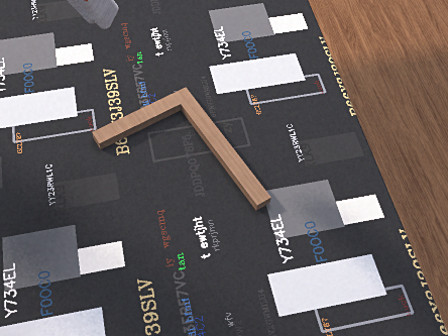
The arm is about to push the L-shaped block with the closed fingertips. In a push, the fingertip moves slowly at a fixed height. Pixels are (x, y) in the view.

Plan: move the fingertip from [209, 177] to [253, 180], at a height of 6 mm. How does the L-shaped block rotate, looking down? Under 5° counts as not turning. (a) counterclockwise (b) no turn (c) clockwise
a

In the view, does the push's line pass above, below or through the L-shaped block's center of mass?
Below it

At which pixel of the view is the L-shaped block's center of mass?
[187, 136]

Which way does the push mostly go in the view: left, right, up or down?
right
